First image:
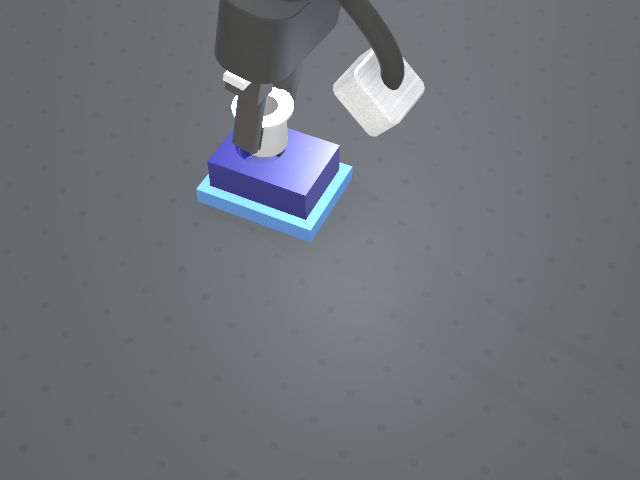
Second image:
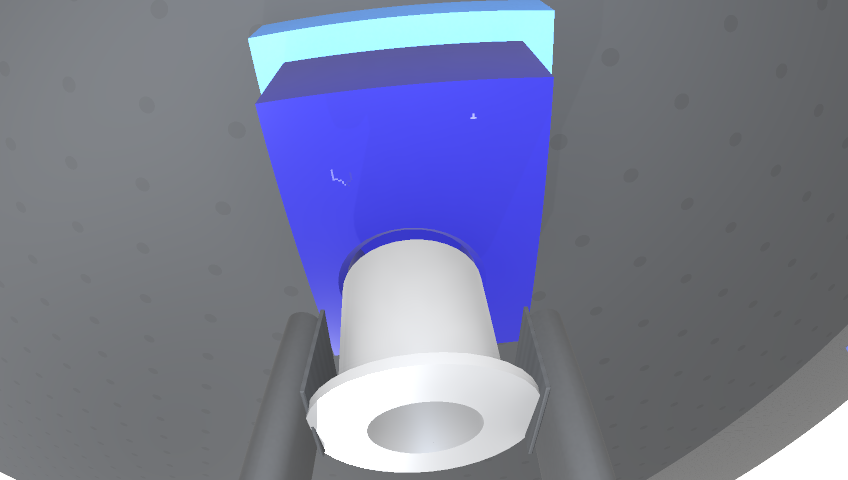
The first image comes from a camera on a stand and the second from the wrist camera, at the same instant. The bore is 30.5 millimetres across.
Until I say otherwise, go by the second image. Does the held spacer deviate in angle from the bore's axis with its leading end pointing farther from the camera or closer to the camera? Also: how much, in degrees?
Farther, 0.1°

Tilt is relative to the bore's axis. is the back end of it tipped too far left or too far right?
right

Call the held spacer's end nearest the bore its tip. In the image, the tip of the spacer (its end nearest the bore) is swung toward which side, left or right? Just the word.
left

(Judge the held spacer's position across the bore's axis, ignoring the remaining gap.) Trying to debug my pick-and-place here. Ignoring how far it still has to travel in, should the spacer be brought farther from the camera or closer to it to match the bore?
Farther

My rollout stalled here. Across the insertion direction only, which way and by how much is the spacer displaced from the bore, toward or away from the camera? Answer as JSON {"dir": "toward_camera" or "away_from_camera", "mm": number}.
{"dir": "toward_camera", "mm": 4.3}
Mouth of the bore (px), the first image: [260, 145]
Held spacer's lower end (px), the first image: [265, 141]
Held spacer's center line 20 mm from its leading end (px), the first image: [263, 119]
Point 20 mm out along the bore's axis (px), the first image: [259, 123]
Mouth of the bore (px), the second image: [412, 285]
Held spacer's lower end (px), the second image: [412, 293]
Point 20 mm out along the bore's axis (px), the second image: [415, 356]
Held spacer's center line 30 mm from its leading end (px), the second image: [424, 416]
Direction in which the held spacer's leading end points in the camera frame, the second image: [-0.08, -0.64, 0.76]
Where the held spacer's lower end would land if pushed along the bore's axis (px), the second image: [411, 272]
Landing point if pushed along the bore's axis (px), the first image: [266, 148]
